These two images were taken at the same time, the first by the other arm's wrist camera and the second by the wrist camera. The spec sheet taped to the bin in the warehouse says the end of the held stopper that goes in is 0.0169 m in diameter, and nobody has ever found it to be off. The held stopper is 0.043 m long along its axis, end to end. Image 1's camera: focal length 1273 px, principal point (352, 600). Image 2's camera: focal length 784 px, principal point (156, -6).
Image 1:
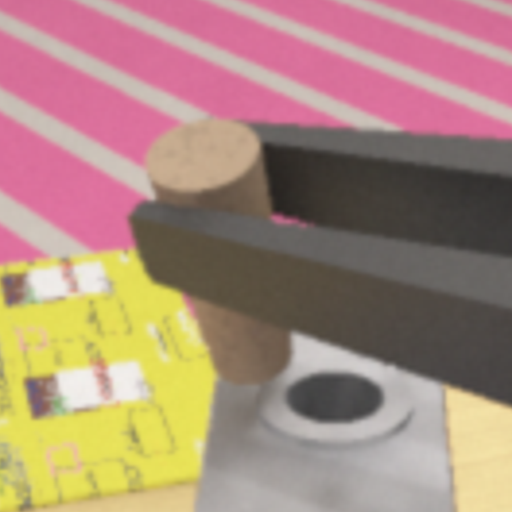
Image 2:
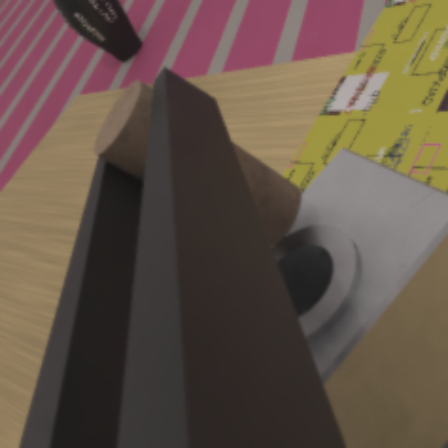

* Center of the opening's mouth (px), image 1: (334, 396)
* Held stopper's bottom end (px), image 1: (252, 355)
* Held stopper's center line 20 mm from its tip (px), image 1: (231, 269)
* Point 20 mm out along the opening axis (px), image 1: (335, 295)
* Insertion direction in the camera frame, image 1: [-0.01, 0.75, 0.66]
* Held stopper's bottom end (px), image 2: (279, 215)
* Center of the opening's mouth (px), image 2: (296, 281)
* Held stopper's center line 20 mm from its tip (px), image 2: (205, 170)
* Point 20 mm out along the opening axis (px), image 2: (235, 218)
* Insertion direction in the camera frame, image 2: [0.64, 0.72, 0.28]
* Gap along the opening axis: 0.31 cm
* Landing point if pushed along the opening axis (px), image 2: (287, 224)
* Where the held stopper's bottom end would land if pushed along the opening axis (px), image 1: (253, 370)
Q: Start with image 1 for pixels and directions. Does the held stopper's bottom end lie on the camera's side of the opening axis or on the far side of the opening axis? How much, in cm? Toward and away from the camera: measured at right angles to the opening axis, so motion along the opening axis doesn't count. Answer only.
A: 0.94 cm to the far side
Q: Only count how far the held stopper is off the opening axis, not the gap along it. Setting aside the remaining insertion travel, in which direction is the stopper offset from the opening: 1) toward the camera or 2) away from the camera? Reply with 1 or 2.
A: 2
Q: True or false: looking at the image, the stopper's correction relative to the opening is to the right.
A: True
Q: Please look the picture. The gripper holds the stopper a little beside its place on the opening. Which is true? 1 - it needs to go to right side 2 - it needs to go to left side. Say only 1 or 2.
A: 1
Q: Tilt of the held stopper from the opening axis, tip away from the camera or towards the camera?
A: Away
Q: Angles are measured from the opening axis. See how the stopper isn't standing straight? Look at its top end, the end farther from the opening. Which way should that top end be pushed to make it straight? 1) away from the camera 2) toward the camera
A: 1
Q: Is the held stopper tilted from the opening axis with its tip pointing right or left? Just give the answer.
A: Right
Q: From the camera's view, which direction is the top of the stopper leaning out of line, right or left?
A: Left
